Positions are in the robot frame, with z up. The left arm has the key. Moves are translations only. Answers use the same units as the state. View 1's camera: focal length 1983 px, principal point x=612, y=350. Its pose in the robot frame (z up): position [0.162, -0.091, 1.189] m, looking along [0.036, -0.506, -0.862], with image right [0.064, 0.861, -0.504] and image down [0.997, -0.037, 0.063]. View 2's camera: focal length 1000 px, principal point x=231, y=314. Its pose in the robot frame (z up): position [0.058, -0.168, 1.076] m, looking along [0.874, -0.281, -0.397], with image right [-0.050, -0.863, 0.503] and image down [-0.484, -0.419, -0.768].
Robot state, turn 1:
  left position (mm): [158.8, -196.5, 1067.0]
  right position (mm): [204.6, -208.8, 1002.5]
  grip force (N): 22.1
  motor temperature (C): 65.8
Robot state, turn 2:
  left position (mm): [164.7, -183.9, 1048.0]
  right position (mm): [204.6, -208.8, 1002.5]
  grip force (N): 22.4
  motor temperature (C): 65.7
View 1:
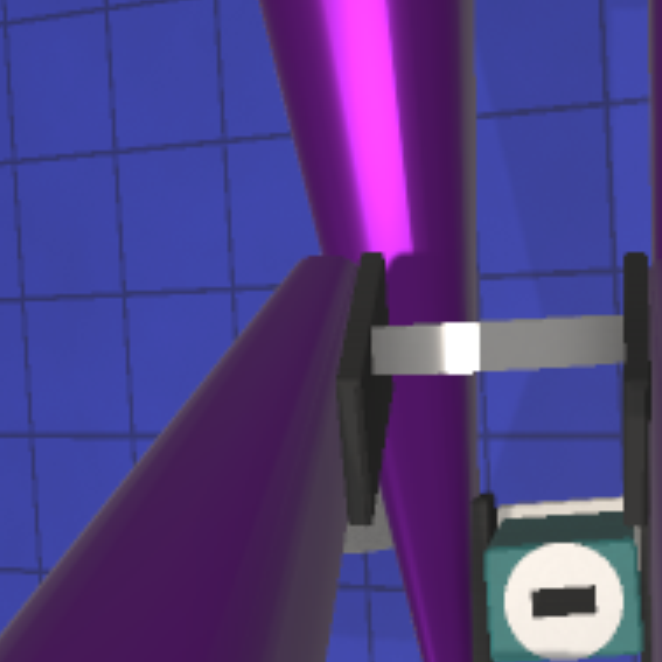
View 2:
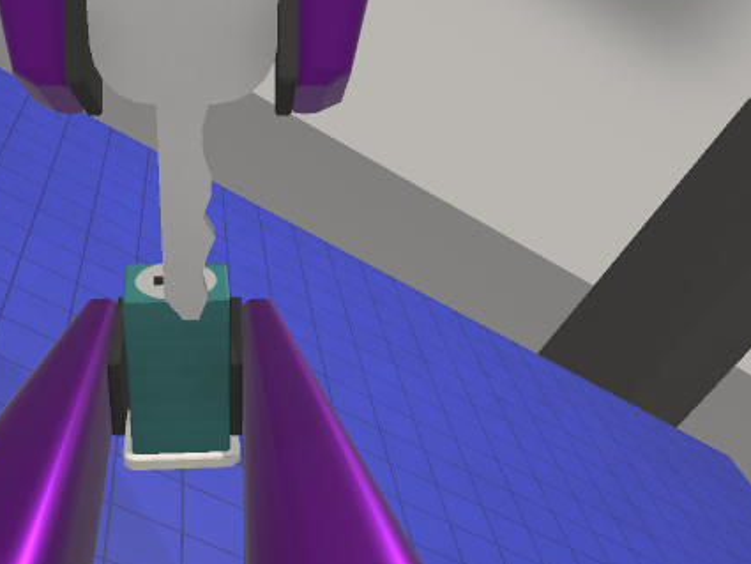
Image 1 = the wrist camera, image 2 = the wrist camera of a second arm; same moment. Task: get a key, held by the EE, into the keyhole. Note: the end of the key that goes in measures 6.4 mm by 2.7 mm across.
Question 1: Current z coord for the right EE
1002.5 mm
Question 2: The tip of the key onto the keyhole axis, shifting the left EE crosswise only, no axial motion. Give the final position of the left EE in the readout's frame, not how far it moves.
[192.7, -181.9, 1047.2]
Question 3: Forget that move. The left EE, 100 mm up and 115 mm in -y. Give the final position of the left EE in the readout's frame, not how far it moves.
[164.7, -298.9, 1148.0]
